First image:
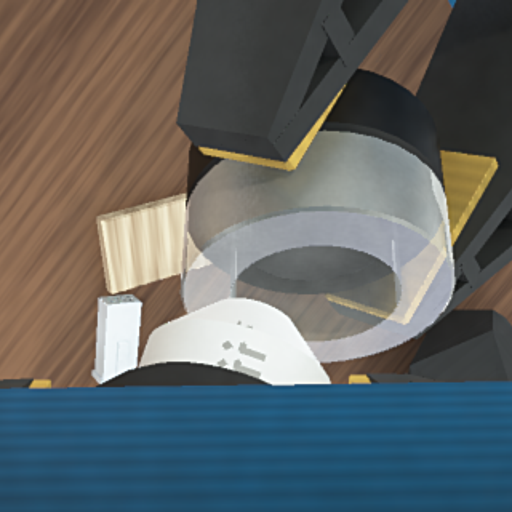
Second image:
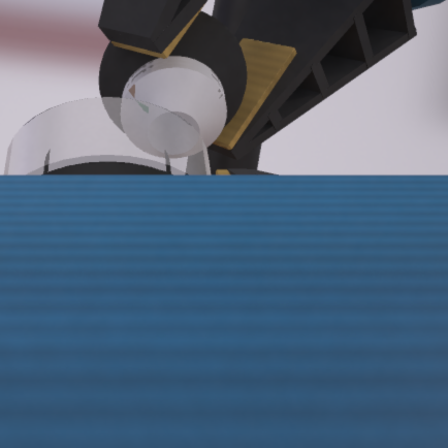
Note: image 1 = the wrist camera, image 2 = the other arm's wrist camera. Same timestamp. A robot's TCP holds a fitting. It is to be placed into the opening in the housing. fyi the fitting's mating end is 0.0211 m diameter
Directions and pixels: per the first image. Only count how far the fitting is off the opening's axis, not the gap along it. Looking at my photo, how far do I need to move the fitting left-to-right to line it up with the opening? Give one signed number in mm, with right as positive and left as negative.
+7.5 mm
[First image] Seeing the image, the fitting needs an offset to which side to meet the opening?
The right
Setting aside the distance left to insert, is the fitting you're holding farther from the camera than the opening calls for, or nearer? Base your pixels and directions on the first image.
Nearer
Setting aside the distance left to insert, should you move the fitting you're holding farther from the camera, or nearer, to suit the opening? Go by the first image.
Farther
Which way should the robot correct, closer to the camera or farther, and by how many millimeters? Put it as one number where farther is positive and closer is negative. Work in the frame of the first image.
+10.4 mm
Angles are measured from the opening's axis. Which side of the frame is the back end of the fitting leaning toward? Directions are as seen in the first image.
Left
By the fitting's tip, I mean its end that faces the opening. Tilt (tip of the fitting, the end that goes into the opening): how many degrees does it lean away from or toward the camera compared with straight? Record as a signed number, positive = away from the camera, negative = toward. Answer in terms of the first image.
-2°
